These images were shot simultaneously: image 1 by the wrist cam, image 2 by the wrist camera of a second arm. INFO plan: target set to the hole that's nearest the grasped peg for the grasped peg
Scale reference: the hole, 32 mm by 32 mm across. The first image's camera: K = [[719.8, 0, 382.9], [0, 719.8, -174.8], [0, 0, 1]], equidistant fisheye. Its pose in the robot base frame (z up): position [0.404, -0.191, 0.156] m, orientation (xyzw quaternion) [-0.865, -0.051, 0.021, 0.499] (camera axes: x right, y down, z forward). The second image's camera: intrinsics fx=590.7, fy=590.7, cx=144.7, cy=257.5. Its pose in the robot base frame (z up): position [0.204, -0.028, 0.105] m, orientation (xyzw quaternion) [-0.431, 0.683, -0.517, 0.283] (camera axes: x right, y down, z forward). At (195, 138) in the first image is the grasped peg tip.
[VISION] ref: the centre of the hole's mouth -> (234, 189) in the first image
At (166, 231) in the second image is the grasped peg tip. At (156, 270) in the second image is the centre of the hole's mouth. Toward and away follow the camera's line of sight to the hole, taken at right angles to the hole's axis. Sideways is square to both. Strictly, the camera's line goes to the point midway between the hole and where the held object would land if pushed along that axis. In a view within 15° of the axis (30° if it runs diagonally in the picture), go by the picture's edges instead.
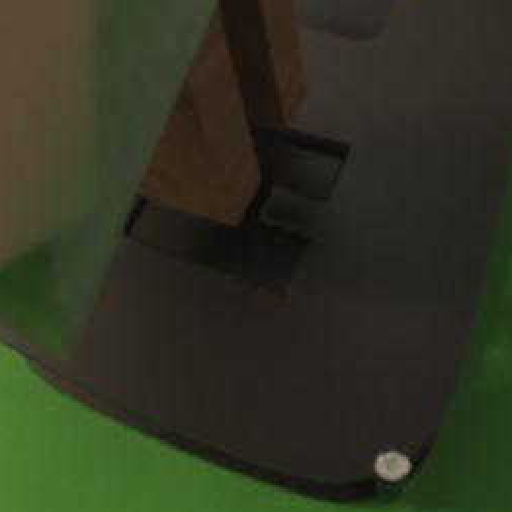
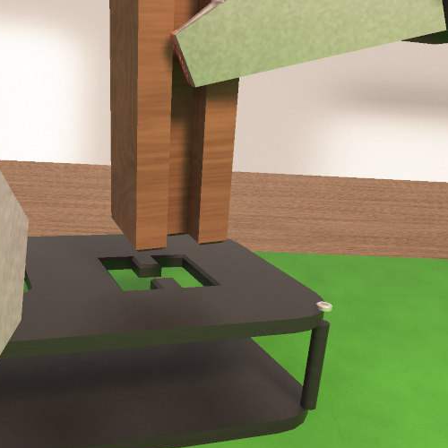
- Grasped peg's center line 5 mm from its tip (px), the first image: (189, 119)
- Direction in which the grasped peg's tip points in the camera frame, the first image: [0.05, 0.91, 0.41]
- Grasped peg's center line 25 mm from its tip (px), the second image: (168, 157)
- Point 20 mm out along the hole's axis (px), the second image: (160, 214)
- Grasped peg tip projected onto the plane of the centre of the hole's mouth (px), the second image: (163, 275)
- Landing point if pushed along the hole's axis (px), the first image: (209, 185)

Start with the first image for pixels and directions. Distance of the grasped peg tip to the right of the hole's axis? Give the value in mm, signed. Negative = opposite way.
-4.2

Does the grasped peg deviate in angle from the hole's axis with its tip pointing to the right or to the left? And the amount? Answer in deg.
1.4° right

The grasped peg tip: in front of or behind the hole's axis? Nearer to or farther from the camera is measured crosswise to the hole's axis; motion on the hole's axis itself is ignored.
Behind

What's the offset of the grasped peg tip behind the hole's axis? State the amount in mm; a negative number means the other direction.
2.3

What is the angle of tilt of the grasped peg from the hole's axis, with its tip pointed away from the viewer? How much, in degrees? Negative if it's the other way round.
-6.6

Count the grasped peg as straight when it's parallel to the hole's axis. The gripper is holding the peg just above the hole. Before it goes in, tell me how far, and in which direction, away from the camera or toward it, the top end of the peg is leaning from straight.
6.6 degrees, away from the camera

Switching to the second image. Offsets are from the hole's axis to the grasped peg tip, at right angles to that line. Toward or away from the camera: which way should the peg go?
Away from the camera

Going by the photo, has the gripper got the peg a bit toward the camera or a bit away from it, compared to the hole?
A bit toward the camera, 4.2 mm.
